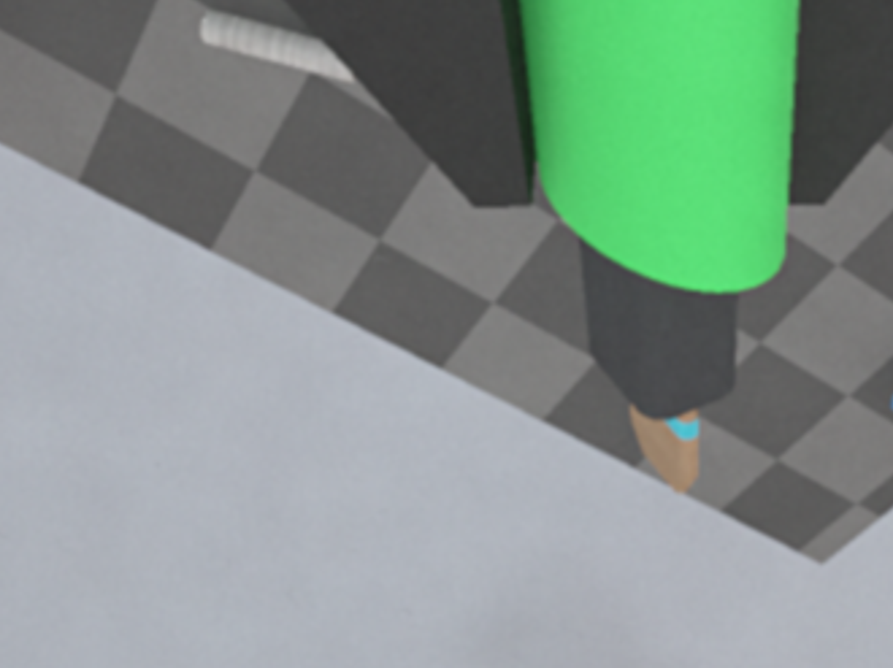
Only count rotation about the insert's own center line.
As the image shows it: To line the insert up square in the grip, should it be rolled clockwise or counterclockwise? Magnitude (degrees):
Clockwise, 29°

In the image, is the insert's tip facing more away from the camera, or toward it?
Away

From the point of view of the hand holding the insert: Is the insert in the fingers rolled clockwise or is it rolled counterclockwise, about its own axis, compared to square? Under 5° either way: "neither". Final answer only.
Counterclockwise

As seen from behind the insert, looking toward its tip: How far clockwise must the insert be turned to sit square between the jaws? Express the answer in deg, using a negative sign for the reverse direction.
29

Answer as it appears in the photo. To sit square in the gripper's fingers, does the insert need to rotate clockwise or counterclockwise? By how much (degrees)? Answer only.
Clockwise, 29°
